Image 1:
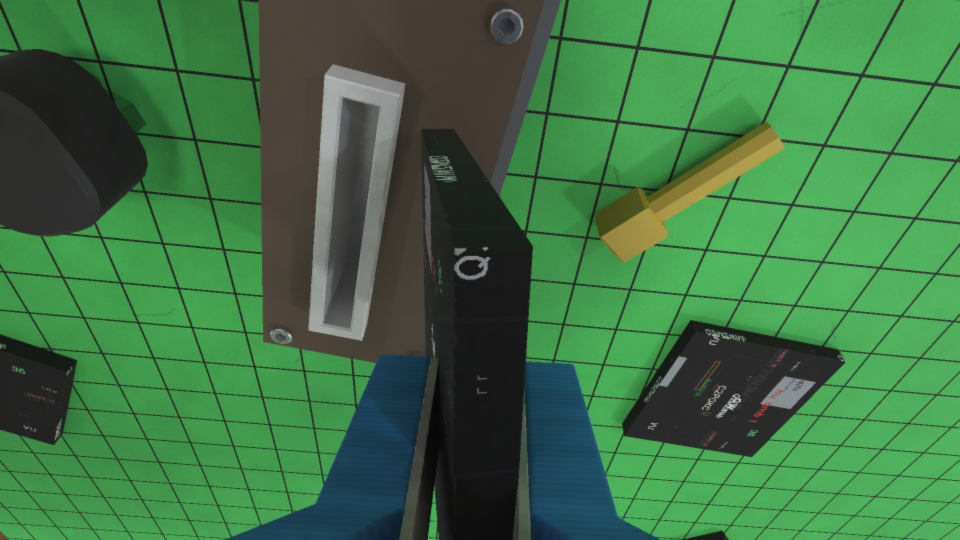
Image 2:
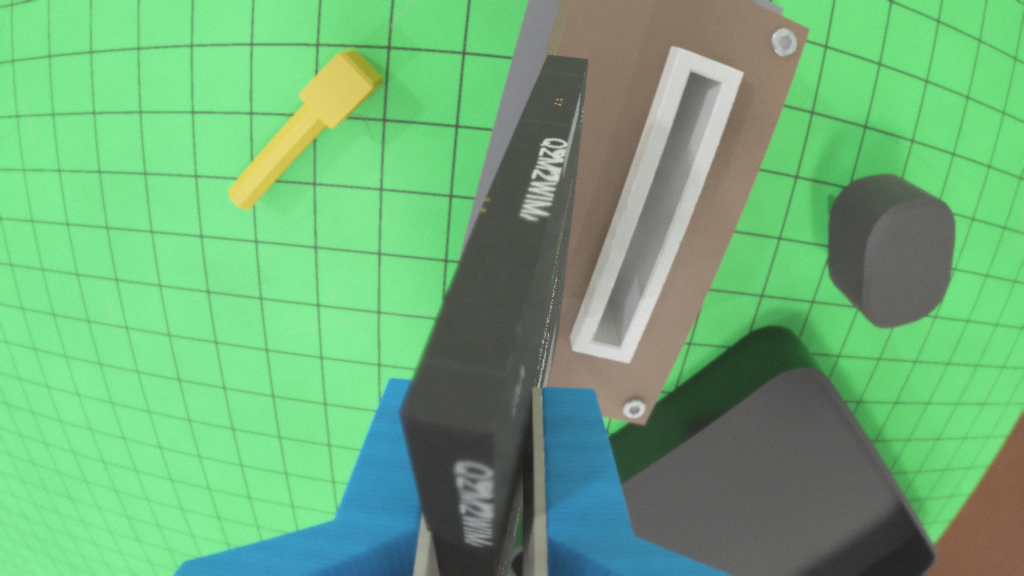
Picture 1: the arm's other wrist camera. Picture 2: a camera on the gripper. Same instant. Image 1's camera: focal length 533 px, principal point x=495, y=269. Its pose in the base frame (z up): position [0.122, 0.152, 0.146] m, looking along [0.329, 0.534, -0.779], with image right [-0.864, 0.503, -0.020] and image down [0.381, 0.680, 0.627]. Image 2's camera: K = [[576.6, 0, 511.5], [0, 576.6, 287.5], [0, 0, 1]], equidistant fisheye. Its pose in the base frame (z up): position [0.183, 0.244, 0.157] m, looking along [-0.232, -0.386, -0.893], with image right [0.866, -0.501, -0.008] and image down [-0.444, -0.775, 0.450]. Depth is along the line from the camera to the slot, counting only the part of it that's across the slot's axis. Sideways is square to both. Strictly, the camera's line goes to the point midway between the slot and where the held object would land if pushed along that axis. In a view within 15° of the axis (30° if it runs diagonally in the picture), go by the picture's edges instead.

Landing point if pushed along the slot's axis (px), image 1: x=443, y=249
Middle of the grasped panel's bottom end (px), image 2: x=555, y=214
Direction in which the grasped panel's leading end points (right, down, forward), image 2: [0.20, -0.67, 0.72]
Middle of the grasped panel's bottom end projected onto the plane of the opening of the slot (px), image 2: x=552, y=199
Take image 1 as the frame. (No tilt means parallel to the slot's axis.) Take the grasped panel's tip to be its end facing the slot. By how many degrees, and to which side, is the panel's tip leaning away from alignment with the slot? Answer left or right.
5 degrees, left
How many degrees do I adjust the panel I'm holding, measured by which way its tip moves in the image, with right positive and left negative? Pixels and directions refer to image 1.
5°
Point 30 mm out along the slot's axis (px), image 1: x=307, y=325
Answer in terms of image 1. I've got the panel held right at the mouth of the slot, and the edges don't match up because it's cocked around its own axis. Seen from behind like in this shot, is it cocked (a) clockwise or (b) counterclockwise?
b
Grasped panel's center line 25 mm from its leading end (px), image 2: x=532, y=306
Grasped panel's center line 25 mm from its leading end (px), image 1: x=448, y=329
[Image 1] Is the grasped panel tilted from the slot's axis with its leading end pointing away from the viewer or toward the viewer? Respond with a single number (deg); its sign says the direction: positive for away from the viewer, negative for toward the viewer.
19
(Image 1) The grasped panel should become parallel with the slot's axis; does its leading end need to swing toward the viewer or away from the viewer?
Toward
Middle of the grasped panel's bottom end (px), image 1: x=438, y=274
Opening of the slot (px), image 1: x=346, y=233
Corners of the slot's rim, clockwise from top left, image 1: x=341, y=98, x=379, y=108, x=349, y=330, x=322, y=324
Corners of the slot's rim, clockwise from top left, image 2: x=691, y=71, x=723, y=83, x=621, y=348, x=592, y=341
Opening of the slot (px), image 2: x=655, y=220
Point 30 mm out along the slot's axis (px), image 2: x=695, y=284
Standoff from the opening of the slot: 9.4 mm
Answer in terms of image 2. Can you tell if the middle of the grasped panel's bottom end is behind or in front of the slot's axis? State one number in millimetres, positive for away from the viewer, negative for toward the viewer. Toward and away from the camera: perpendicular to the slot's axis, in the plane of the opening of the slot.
-13.3
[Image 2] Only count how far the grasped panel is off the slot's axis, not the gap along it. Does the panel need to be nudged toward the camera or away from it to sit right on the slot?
Away from it
